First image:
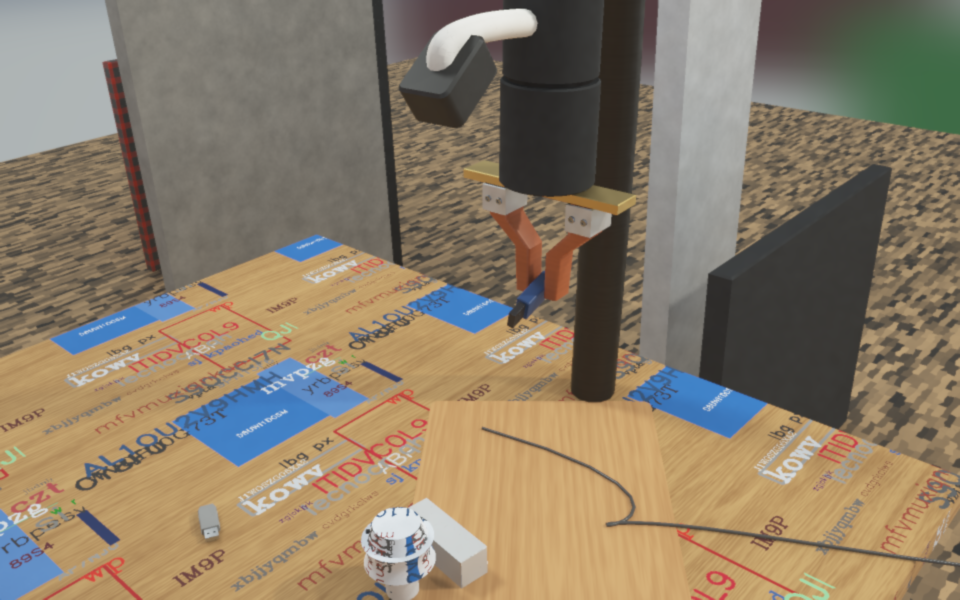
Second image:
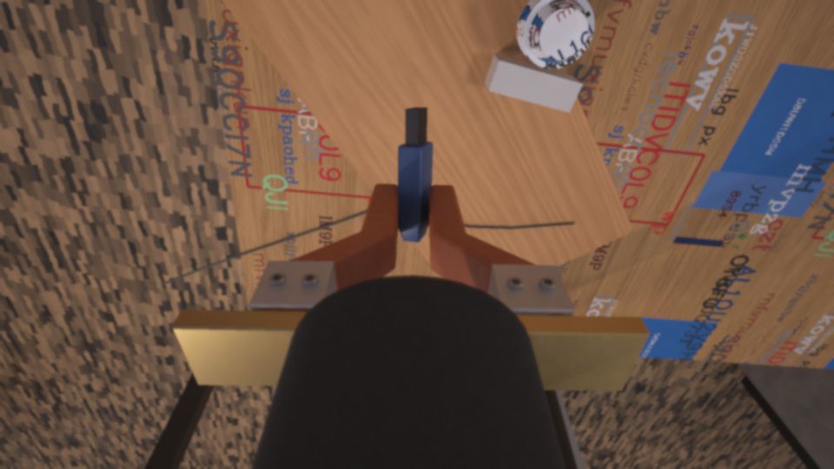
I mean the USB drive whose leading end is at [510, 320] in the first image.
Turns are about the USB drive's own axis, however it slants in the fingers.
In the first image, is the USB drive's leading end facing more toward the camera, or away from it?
Toward

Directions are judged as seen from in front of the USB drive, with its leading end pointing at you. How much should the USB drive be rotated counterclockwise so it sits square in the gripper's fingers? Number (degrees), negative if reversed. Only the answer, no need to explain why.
17
